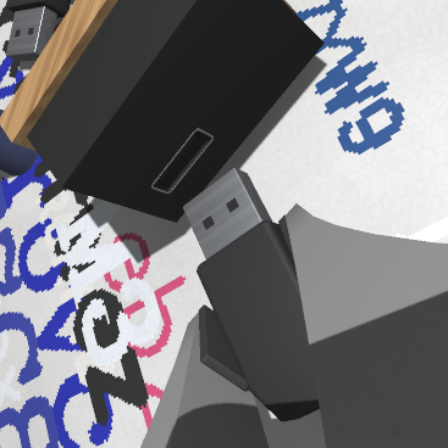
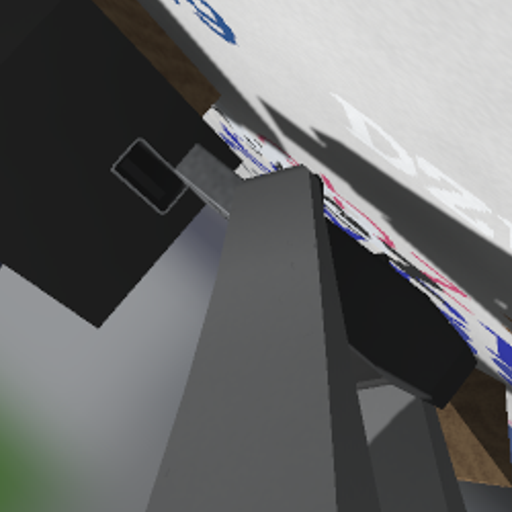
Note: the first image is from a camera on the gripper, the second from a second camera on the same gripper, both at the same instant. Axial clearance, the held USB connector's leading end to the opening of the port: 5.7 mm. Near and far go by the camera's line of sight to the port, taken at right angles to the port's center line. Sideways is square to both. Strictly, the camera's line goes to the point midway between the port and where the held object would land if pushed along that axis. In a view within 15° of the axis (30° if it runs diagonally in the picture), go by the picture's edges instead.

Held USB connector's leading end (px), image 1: x=214, y=189
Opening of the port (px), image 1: x=182, y=162
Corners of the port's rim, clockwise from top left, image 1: x=196, y=129, x=213, y=138, x=169, y=192, x=152, y=186
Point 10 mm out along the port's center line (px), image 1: x=215, y=198
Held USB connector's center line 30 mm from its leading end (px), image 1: x=290, y=345
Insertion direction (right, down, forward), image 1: [-0.51, -0.67, 0.54]
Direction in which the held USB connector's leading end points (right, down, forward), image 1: [-0.35, -0.84, 0.42]
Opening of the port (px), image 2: x=151, y=177
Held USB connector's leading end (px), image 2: x=200, y=172
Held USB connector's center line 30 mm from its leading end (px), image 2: x=384, y=321
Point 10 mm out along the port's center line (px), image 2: x=195, y=214
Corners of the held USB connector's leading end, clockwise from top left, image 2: x=196, y=141, x=225, y=175, x=203, y=201, x=172, y=169
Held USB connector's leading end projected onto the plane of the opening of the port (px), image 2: x=175, y=152
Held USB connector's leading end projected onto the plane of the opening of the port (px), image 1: x=196, y=170

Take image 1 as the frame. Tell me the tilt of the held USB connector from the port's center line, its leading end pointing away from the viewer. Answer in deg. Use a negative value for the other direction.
-5

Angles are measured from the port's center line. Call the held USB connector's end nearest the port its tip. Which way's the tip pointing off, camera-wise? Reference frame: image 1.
Toward the camera.

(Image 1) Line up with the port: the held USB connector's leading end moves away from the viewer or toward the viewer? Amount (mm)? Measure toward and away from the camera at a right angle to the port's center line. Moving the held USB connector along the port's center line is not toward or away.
Toward, 4.4 mm

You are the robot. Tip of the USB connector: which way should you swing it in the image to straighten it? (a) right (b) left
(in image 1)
b

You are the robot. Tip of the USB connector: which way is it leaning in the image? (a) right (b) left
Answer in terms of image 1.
a
